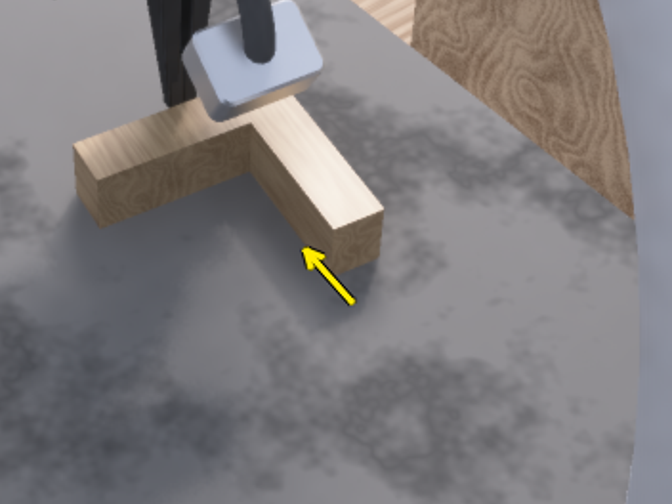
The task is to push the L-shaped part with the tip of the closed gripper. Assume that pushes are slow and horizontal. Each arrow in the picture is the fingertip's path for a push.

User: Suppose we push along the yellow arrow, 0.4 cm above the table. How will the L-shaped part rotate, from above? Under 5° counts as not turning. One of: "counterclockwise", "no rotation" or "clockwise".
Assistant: no rotation
